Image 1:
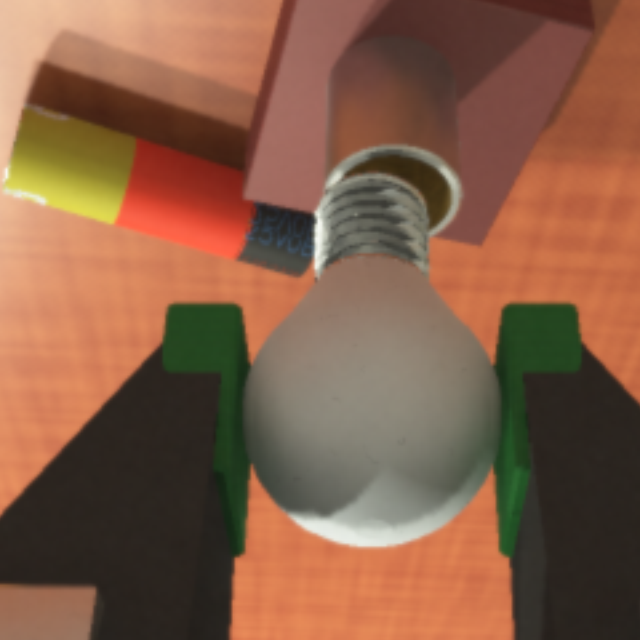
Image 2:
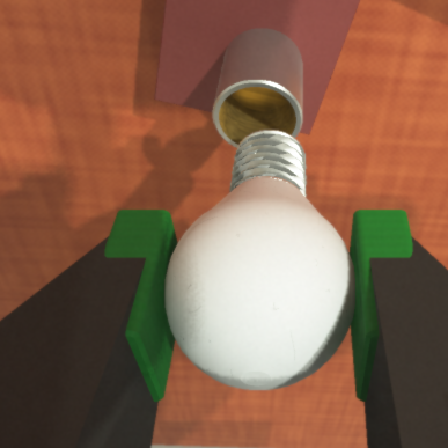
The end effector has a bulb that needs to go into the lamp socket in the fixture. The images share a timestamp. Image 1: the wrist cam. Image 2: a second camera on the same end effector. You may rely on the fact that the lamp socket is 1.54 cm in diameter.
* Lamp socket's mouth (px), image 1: x=392, y=199
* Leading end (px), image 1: x=372, y=210
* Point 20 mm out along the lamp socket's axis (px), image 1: x=394, y=319
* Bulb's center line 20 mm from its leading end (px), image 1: x=372, y=336
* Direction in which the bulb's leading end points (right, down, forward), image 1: [0.00, -0.83, 0.56]
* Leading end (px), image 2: x=270, y=155
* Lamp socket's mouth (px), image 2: x=257, y=119
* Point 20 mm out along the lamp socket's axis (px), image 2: x=250, y=189
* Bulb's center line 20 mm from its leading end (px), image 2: x=265, y=233
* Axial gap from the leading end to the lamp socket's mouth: 6.1 mm
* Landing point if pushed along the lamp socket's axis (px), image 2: x=271, y=136
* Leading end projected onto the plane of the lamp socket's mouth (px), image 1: x=372, y=175
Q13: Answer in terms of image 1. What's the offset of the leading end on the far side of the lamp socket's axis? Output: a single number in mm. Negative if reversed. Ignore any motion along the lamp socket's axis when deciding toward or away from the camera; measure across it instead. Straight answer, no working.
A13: -4.3
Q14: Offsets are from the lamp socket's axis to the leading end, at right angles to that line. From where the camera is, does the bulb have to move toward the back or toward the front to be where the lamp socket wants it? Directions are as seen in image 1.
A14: back
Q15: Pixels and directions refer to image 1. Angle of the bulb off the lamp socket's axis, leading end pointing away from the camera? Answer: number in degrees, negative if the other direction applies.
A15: 0
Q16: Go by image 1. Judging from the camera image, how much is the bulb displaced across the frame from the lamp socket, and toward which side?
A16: 2.6 mm toward the left
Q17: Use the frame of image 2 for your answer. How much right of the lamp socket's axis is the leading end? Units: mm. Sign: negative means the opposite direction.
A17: 3.1
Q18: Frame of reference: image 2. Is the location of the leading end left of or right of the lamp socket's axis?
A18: Right
